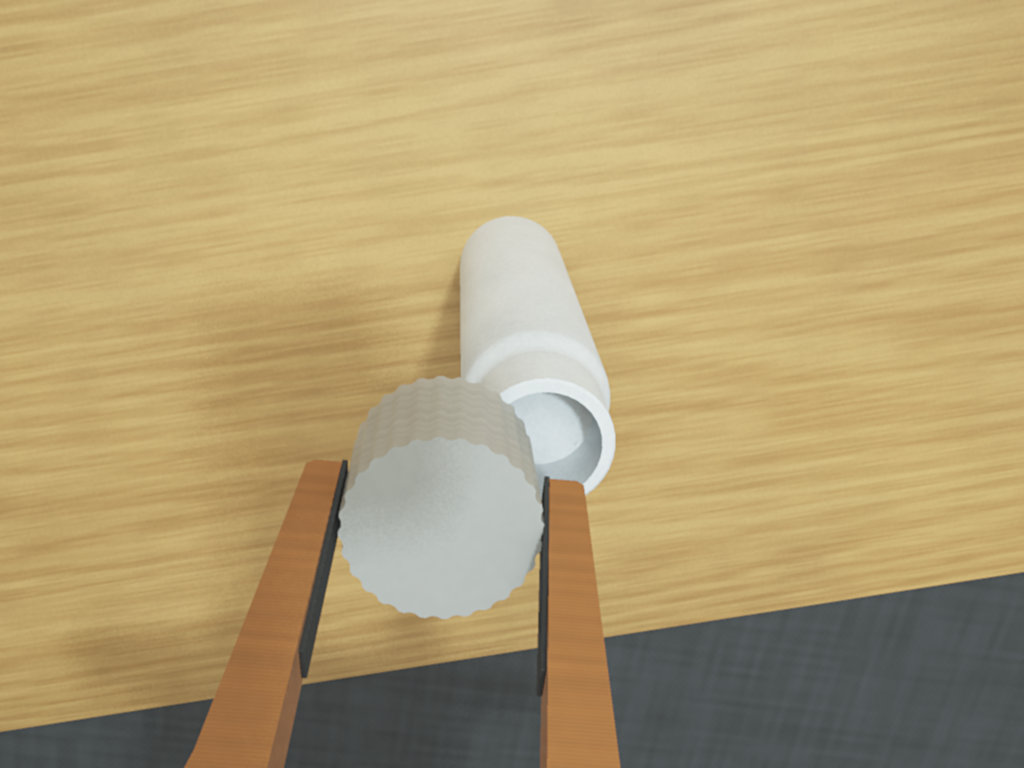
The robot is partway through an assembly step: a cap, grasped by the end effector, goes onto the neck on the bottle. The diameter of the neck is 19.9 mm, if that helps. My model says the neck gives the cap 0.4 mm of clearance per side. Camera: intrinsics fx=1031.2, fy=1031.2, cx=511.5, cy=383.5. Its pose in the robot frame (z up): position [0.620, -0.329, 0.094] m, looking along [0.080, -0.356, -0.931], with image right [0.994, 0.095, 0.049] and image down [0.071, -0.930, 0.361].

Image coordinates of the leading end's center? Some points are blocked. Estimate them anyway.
[443, 459]

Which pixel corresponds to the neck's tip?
[544, 446]

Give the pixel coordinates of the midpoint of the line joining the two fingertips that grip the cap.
[445, 481]

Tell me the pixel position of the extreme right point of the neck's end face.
[615, 440]

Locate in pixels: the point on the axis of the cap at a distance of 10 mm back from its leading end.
[442, 493]

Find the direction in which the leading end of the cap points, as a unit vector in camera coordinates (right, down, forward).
[-0.05, -0.36, 0.93]

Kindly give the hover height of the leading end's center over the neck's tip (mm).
1

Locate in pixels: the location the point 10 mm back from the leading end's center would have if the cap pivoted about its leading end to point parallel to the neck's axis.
[442, 493]

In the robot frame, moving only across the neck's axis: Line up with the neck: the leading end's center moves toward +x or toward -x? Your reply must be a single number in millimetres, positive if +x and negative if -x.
14

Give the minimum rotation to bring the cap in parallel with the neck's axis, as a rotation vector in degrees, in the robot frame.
[0, 0, 0]

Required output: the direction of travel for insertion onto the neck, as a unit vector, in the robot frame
[0.00, 0.00, -1.00]

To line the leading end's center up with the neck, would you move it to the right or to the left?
right

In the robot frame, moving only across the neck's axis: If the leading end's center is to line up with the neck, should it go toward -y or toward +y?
+y

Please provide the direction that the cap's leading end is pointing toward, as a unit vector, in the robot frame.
[0.00, 0.00, -1.00]
